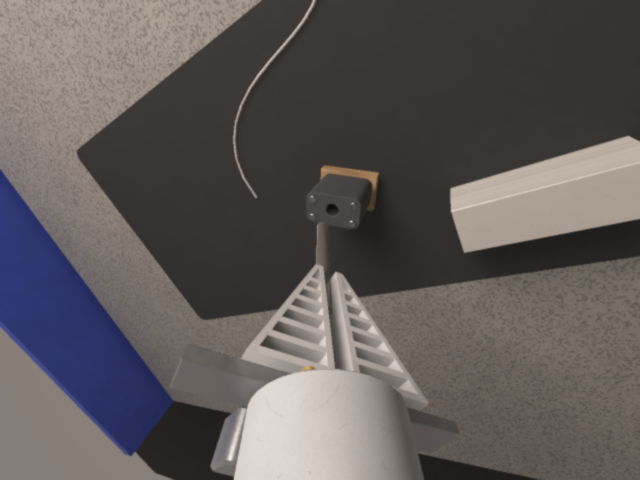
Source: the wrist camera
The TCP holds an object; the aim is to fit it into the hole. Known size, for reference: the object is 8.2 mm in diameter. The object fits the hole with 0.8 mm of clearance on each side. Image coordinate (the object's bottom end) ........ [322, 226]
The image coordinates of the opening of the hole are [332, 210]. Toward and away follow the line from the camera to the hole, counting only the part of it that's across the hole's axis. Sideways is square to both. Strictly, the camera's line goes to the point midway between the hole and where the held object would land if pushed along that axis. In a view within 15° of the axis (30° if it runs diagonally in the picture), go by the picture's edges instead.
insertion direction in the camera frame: [0.33, -0.51, 0.79]
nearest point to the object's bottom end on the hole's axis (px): [327, 217]

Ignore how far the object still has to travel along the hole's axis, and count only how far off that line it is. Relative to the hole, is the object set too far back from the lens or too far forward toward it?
Too far back from the lens, 8.5 mm.

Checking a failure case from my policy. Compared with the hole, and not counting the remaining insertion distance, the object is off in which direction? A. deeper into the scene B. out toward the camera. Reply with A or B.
A
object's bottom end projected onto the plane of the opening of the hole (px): [327, 218]
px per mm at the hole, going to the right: 1.3
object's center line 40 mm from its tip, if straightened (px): [302, 255]
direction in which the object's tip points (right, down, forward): [0.00, -0.57, 0.82]
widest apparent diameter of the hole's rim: 13 px
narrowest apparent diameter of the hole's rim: 11 px

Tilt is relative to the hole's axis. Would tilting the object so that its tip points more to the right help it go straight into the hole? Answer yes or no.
yes

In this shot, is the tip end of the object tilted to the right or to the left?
It's tilted to the left.
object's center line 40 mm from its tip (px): [323, 259]
